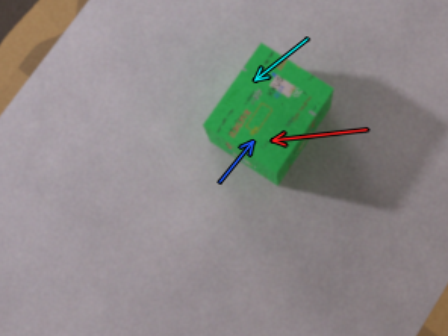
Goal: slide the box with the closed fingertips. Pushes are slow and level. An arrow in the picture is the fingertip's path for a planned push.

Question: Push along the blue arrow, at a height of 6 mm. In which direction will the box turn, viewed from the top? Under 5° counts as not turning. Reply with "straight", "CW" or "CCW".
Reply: straight
